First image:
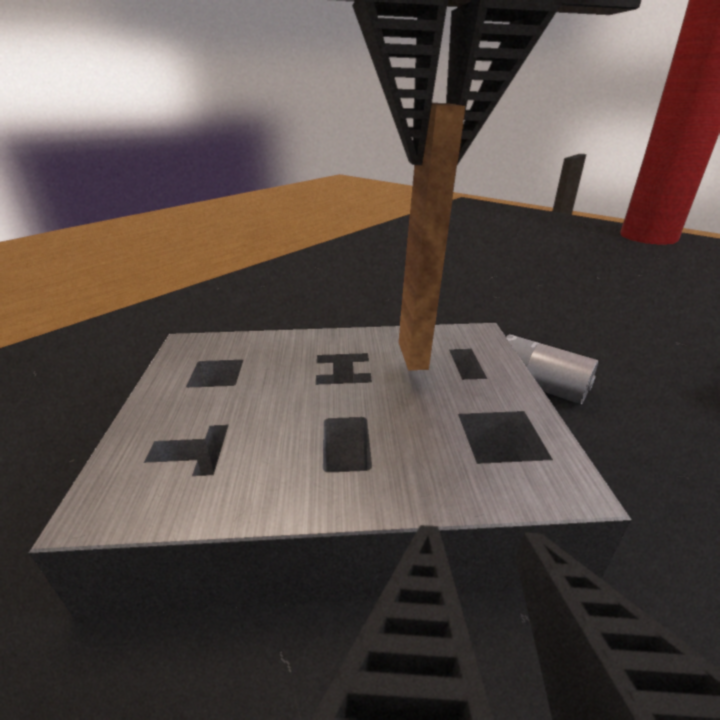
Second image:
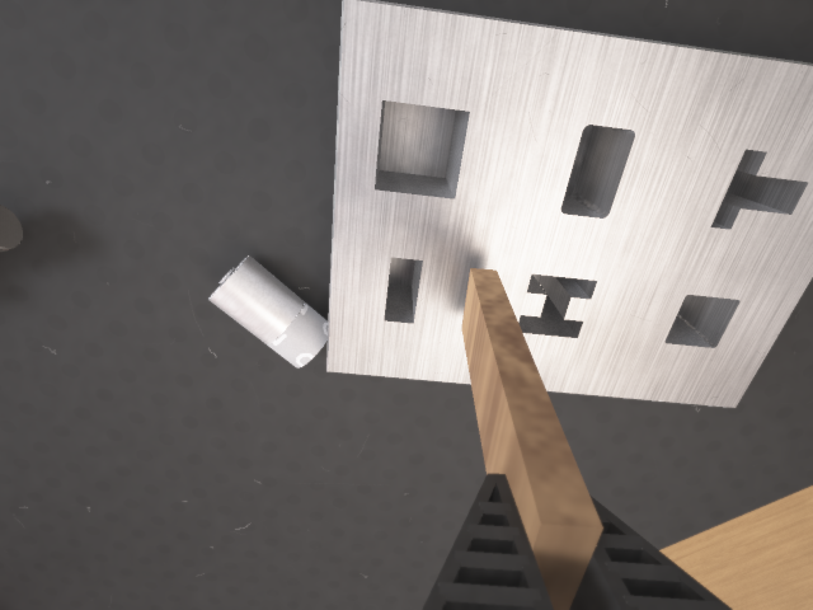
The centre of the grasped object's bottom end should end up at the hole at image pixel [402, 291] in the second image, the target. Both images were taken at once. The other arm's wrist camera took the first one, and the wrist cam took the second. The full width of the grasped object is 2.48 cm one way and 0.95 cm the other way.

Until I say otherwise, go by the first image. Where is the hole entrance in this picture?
(467, 363)

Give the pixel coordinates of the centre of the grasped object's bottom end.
(412, 355)

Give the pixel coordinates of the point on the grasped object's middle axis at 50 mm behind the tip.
(424, 251)

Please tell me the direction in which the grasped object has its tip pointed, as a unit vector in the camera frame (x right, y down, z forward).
[-0.03, 0.84, 0.54]

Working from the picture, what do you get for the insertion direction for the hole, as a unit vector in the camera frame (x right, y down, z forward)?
[0.01, 0.84, 0.54]

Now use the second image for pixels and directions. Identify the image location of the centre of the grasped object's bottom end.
(478, 299)

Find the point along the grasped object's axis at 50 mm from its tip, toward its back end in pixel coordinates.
(500, 382)

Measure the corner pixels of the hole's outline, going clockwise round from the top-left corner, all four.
(390, 257), (422, 260), (413, 323), (383, 320)

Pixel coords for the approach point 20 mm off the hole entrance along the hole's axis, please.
(403, 316)

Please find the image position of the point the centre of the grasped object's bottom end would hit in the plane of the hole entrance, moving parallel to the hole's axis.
(475, 290)

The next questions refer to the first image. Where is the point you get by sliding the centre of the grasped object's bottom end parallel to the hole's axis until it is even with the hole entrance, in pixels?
(412, 369)

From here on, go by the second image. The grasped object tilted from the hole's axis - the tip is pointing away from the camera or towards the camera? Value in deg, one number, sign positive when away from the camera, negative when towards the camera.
1

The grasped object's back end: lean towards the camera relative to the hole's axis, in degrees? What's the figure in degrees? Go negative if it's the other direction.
1

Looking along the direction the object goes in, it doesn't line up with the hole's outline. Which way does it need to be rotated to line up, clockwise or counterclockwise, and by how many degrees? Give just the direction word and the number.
clockwise 3

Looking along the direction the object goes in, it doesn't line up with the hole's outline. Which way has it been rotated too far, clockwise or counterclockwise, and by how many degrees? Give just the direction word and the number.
counterclockwise 3
